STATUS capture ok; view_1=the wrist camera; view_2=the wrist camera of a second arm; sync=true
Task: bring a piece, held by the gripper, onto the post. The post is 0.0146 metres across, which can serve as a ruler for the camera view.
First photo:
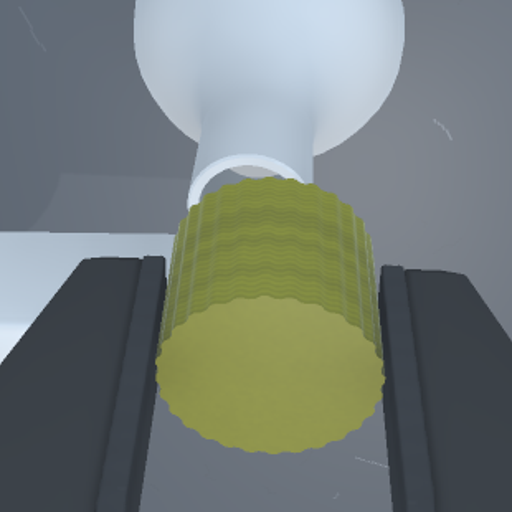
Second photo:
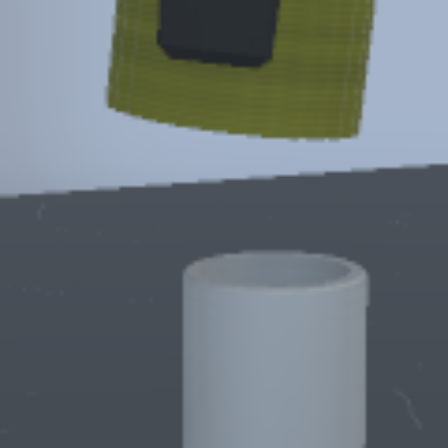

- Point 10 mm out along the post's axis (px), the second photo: [276, 145]
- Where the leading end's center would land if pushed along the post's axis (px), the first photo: [277, 184]
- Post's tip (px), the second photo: [275, 269]

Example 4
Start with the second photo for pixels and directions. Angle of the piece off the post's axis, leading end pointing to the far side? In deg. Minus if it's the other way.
-1

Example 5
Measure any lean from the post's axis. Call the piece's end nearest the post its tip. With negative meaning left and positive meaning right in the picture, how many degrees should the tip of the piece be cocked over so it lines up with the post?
6°

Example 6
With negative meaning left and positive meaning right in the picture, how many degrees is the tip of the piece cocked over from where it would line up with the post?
-6°
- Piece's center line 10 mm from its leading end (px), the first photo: [270, 335]
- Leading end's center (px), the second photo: [232, 117]
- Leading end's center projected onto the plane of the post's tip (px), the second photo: [232, 261]
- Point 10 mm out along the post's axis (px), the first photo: [243, 268]

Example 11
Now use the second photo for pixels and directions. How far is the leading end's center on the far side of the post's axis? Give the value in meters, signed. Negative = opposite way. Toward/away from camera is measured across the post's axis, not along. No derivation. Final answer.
+0.003

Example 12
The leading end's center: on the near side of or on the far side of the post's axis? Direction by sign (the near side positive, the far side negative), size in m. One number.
-0.003
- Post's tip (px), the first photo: [249, 209]
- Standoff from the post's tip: 0.012 m
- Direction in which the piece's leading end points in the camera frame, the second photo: [-0.12, 0.98, 0.14]
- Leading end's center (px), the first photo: [272, 254]

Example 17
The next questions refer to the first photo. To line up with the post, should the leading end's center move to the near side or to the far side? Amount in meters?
0.004 m to the far side

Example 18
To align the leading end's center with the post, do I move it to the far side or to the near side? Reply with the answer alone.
Far side
